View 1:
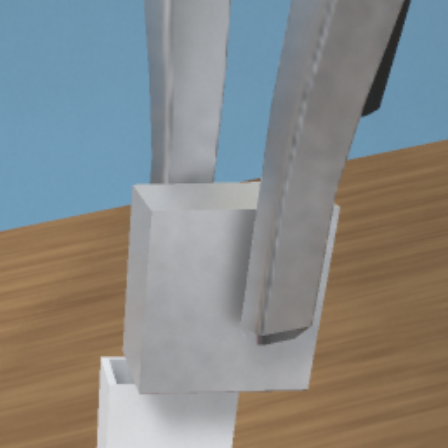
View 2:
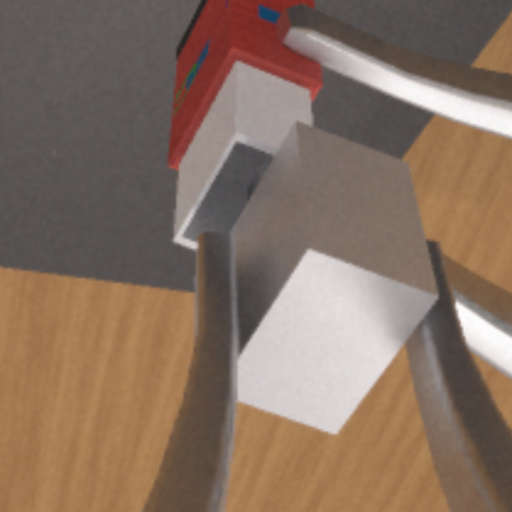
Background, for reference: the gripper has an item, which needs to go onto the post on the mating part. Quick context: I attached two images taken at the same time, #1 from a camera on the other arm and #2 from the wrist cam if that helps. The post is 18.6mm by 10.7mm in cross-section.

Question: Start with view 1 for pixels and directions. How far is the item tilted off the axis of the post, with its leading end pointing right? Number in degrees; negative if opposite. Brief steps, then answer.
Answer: Leading end at [210, 371]
20 mm back along its center line: [226, 228]
If it were straight, that would be at [225, 227]
The difference has a component of 0.6 px right
At about 8.05 px/mm, that's 0.6 / 8.05 = 0.1 mm
Its back end leans asin(0.1 / 20) = 0° that way
=> 0
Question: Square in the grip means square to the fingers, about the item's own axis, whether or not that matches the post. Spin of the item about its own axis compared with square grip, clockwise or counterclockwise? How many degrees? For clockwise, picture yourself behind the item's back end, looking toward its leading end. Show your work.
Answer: Across its leading end, its midline runs from [130, 372] to [289, 369]
Square in the fingers, that would run from [140, 385] to [275, 357]
So it's rolled about 22° clockwise
=> clockwise, 22 degrees
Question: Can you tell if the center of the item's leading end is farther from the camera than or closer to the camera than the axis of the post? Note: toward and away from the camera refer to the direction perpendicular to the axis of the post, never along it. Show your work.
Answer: View 1: leading end at [210, 371], post at [167, 370]
View 2: leading end at [308, 209], post at [242, 203]
Let g be the gap along the axis, d the offset away from view 1's camera, and s the offset to the right in view 1
s ≈ 5.9 mm
In view 1 it looks 0.2 mm out along the axis: 0.92 g + 0.39 d - 0.01 s = 0.2
In view 2 it looks 8.0 mm across the axis (right is positive): -0.78 d + 0.63 s = 8.0
Solving: g = 2.6 mm, d = -5.5 mm
=> closer
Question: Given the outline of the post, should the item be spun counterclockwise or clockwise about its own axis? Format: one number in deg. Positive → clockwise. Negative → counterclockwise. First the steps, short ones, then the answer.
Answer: Across its leading end, its midline runs from [130, 372] to [289, 369]
Matched to the post, that would run from [129, 372] to [290, 369]
So it's rolled about 1° counterclockwise
=> 1
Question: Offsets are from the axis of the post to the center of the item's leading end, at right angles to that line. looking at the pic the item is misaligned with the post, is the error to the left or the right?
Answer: to the right
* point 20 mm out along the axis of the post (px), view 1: [179, 235]
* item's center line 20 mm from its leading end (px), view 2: [320, 319]
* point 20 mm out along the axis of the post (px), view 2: [242, 309]
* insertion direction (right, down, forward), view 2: [0.12, -0.54, 0.83]
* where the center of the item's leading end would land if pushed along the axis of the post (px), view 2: [307, 196]
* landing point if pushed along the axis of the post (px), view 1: [208, 388]
